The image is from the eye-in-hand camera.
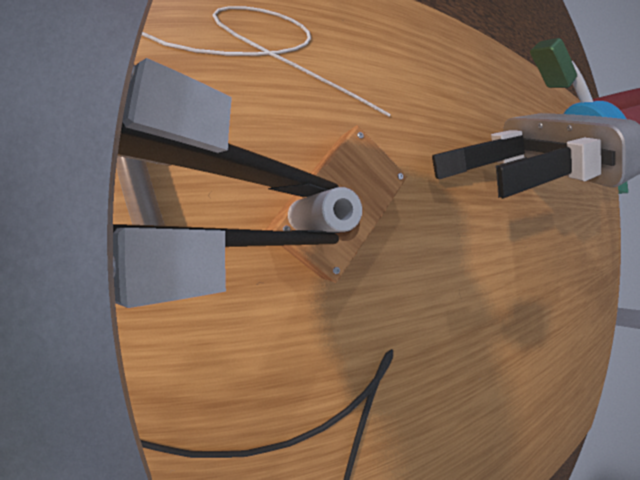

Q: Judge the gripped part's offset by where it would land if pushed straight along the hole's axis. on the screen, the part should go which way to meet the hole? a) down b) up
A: a
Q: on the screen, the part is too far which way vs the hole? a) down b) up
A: b
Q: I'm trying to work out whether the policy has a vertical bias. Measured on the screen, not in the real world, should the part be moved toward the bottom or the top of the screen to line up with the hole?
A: Bottom
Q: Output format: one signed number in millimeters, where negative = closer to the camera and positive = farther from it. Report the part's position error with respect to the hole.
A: -28.6
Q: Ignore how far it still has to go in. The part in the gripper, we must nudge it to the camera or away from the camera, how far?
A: Away from the camera, 28.6 mm.
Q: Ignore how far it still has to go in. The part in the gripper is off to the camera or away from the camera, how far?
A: To the camera, 28.6 mm.
